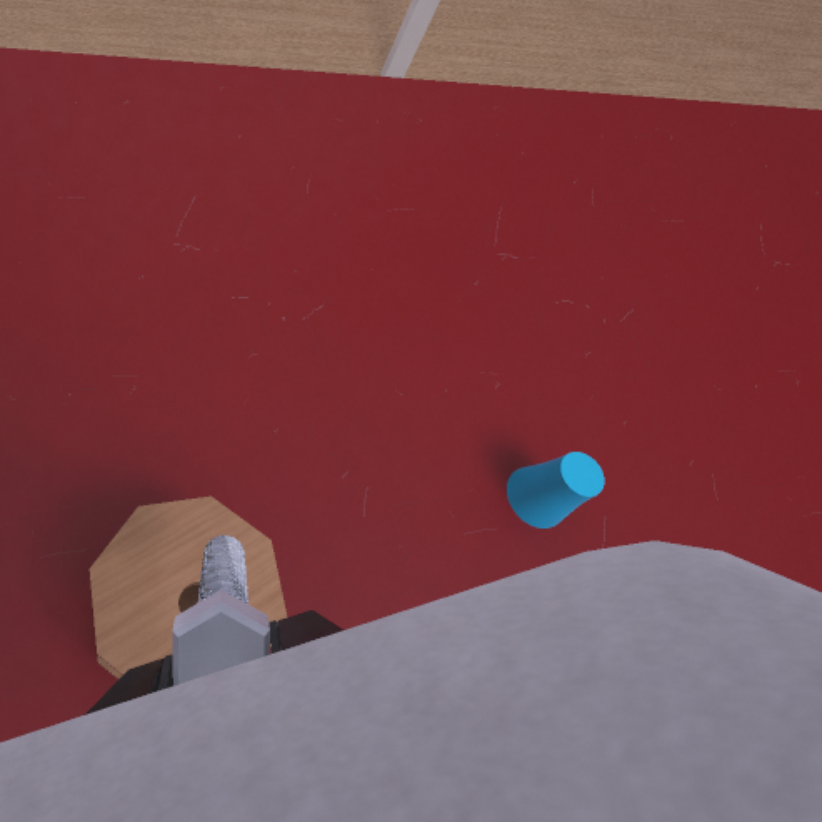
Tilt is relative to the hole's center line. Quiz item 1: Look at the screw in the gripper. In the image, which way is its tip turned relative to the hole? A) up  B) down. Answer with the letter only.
A
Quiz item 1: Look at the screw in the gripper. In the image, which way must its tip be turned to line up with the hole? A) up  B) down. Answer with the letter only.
B
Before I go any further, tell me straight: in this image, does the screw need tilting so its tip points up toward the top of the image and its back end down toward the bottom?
No
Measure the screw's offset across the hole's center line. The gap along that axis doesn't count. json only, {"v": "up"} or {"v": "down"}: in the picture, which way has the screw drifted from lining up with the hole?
{"v": "up"}
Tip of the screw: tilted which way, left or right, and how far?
8° to the right
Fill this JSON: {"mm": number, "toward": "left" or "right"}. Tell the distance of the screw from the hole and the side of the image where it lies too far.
{"mm": 2, "toward": "right"}
